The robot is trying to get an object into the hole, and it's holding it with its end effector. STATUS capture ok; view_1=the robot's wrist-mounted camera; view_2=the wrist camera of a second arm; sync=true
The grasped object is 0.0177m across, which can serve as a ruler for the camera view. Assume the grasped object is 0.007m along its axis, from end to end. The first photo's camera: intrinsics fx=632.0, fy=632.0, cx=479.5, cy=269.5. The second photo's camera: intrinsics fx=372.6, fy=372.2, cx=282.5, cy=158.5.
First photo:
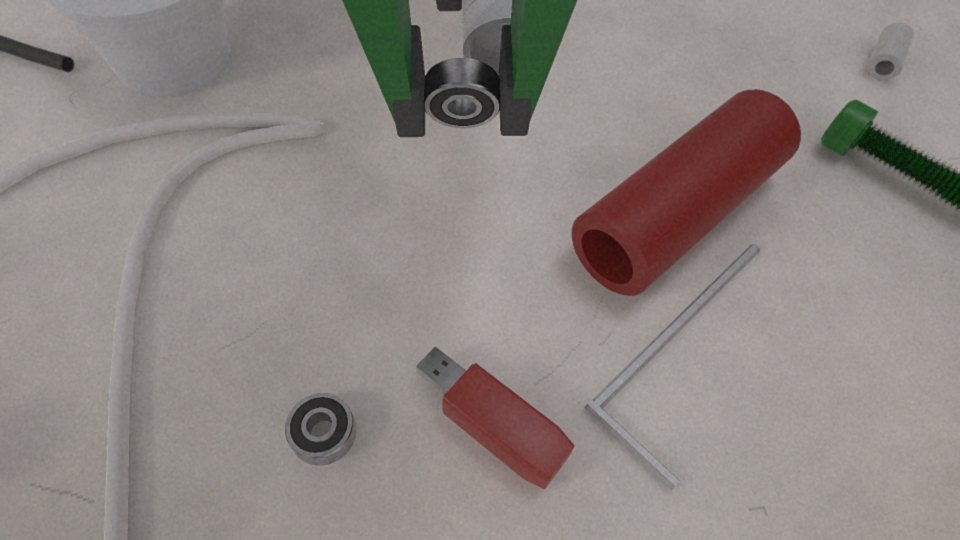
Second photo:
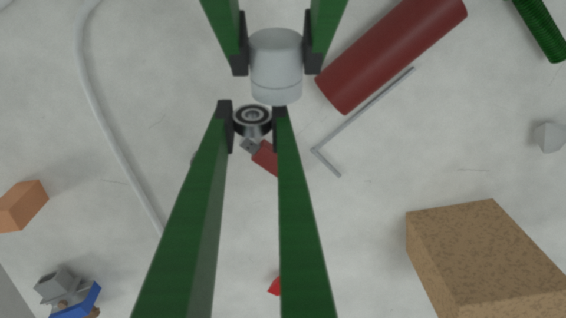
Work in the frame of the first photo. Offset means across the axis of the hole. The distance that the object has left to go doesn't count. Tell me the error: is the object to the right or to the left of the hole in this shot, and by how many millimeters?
To the left, 11.1 millimeters
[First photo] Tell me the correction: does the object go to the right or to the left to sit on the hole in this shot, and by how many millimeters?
To the right, 11.1 millimeters
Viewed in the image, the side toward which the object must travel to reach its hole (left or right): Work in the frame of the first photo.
Right
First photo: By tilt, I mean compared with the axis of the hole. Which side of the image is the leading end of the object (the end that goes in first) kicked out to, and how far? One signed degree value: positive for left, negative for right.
-2°
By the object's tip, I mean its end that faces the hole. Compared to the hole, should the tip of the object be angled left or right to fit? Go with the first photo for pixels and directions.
Left.
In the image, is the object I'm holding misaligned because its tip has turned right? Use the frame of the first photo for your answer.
Yes
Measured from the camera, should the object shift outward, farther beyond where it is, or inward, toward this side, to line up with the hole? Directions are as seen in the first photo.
Outward
